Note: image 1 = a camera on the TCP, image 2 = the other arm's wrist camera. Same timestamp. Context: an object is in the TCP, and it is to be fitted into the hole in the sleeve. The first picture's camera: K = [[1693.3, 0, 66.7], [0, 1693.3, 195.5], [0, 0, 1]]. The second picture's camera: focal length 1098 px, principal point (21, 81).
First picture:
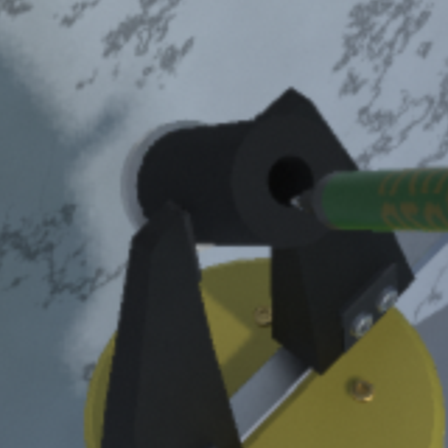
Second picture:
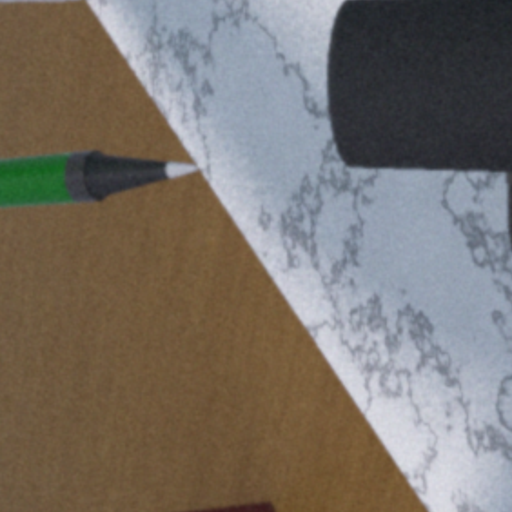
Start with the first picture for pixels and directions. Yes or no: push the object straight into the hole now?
No. Swing the object's rear end 8° away from the camera, pivoting on its leading end. Move the object 3.1 mm up in the image and 12.3 mm away from the camera. Then guide it straight in.
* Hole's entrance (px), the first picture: (290, 181)
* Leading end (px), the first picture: (294, 201)
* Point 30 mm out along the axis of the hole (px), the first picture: (392, 176)
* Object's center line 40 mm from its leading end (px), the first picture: (415, 199)
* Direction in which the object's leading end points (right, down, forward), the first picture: [-0.24, 0.01, 0.97]
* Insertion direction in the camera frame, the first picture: [-0.36, 0.02, 0.93]
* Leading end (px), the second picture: (196, 167)
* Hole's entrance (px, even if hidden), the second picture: (352, 82)
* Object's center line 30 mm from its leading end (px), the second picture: (25, 181)
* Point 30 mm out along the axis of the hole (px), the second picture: (134, 85)
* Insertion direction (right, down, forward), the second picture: [0.84, -0.01, -0.54]
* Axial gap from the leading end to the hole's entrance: 23.3 mm
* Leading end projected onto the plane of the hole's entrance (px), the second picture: (365, 173)
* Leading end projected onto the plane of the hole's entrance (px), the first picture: (221, 203)

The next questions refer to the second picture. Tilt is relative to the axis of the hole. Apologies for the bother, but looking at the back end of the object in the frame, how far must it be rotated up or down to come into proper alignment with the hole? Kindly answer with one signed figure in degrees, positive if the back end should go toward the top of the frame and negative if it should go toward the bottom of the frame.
+6°

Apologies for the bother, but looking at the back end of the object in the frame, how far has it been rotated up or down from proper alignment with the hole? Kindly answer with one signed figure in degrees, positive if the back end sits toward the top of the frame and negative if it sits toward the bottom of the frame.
-6°

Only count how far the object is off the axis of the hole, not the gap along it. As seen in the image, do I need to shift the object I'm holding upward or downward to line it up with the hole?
upward

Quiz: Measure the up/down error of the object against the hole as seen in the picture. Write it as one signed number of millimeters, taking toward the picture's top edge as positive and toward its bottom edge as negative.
-11.3 mm

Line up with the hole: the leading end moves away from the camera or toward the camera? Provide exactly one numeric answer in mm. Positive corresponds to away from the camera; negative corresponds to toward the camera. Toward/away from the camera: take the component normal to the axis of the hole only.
-5.7

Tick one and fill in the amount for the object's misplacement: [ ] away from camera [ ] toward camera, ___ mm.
Away from camera, 5.7 mm
